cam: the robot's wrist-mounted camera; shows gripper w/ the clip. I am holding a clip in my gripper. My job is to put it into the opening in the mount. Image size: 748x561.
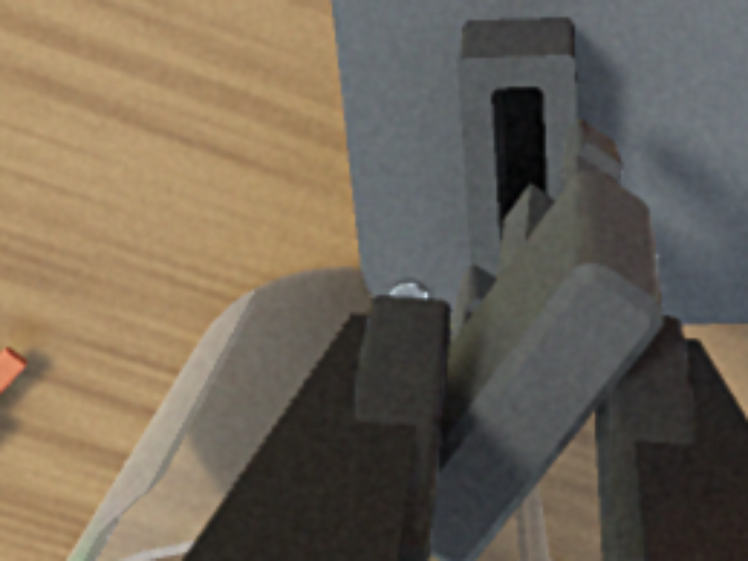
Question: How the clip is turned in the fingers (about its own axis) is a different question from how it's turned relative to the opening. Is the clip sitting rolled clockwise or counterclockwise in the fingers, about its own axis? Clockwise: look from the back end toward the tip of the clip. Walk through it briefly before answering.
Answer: Across its tip, its midline runs from (517, 200) to (556, 225)
Square in the fingers, that would run from (513, 211) to (561, 215)
So it's rolled about 30° clockwise
So: clockwise

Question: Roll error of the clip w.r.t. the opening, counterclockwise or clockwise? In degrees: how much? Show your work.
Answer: Across its tip, its midline runs from (517, 200) to (556, 225)
Matched to the opening, that would run from (513, 213) to (561, 212)
So it's rolled about 37° clockwise
So: 37 degrees clockwise

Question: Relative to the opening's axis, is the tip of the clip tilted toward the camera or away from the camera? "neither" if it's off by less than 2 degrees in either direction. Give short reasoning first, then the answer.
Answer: Tip at (537, 213)
30 mm back along its center line: (527, 339)
If it were straight, that would be at (534, 371)
The difference has a component of 30.4 px toward the camera
At about 10.38 px/mm, that's 30.4 / 10.38 = 2.9 mm
Its back end leans asin(2.9 / 30) = 6° that way, so its tip points away from the camera
So: away

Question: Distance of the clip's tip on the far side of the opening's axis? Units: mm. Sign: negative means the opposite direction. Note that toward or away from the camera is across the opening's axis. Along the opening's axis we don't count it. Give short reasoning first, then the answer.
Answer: Tip at (537, 213), opening at (522, 195)
Gap along the axis ≈ 7.0 mm
Pushed straight in, it lands at (537, 183)
Its miss has a component of 11.9 px toward the camera
Scale that way ≈ 8.77 px/mm
Offset = 11.9 / 8.77 = 1.4 mm
So: -1.4

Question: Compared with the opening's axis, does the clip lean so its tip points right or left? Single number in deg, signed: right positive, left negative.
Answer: 1

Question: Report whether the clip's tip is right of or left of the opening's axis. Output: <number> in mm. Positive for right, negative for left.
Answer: 1.6

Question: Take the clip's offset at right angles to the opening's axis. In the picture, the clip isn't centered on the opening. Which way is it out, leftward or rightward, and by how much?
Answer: Rightward, 1.6 mm

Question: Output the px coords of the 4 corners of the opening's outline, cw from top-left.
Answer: (490, 88), (543, 86), (552, 294), (503, 296)

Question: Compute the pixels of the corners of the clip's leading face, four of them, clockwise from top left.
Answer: (578, 116), (617, 143), (498, 304), (460, 279)

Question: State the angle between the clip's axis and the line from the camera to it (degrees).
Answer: 20

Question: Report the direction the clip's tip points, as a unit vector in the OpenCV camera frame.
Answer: [0.02, -0.41, 0.91]
